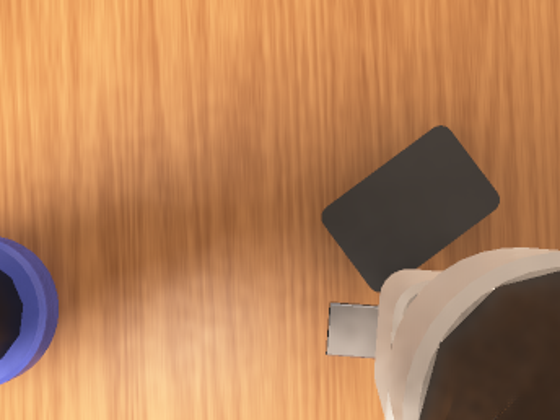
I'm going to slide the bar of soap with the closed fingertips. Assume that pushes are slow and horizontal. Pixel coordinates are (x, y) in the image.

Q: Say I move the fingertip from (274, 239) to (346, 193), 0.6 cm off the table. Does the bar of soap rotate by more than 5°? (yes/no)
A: yes
